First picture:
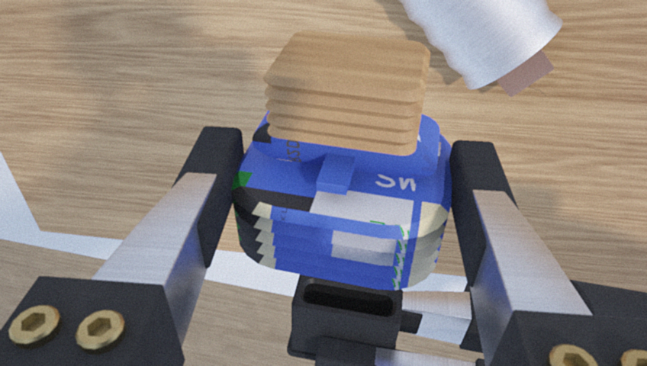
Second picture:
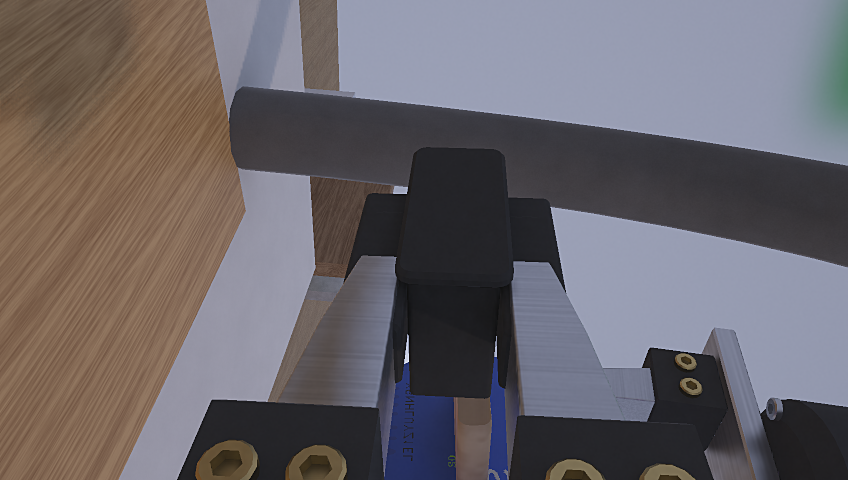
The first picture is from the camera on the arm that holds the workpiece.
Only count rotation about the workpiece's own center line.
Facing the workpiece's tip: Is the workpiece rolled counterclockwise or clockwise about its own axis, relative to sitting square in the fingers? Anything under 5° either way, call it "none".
counterclockwise
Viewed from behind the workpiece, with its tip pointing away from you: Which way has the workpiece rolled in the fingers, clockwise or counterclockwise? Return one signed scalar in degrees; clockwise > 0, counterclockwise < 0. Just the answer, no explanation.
9
